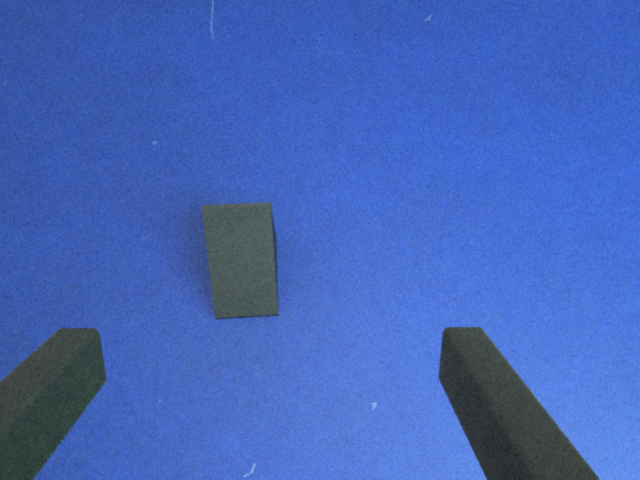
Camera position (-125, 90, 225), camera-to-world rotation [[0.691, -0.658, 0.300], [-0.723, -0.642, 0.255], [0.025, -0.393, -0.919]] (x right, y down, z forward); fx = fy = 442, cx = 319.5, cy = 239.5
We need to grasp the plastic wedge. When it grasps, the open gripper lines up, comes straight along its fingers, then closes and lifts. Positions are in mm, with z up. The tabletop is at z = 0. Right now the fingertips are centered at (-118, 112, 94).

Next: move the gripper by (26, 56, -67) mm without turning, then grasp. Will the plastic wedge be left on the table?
Yes.
